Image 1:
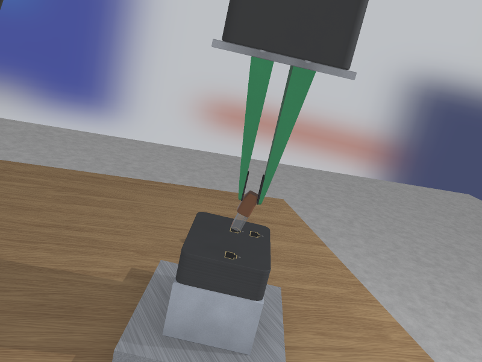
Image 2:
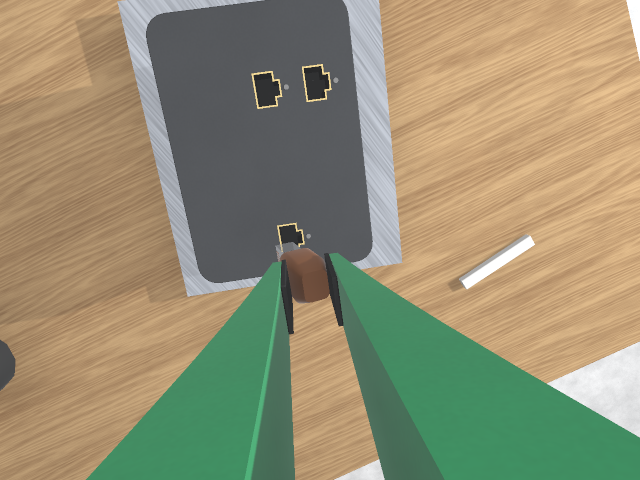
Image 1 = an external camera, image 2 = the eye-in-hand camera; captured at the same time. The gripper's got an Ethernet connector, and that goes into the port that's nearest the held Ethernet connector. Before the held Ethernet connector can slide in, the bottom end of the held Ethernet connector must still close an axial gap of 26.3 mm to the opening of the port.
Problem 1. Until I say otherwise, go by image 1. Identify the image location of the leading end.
[234, 227]
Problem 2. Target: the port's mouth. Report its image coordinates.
[229, 255]
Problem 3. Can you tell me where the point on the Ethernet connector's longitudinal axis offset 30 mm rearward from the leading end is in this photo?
[251, 197]
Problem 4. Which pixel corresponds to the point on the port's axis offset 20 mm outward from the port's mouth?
[234, 234]
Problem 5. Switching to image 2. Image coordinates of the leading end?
[286, 258]
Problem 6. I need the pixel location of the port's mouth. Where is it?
[289, 238]
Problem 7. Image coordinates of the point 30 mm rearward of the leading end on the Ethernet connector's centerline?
[311, 282]
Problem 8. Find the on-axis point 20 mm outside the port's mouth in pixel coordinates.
[289, 251]
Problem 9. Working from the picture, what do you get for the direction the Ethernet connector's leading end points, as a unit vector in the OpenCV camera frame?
[-0.34, -0.20, 0.92]
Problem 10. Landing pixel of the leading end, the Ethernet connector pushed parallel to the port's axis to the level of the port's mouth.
[286, 240]
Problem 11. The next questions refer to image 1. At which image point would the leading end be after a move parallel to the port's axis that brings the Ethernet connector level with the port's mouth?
[228, 255]
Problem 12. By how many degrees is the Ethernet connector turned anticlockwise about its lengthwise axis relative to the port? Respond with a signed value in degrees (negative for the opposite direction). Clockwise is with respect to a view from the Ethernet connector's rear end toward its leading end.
0
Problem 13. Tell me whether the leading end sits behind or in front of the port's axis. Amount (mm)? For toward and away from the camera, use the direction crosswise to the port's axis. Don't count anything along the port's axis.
In front, 0.7 mm
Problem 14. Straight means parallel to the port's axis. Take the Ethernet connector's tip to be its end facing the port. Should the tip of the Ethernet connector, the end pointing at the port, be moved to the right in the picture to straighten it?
Yes
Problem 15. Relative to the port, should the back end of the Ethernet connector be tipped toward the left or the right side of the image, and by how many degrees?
Toward the left side, 15 degrees
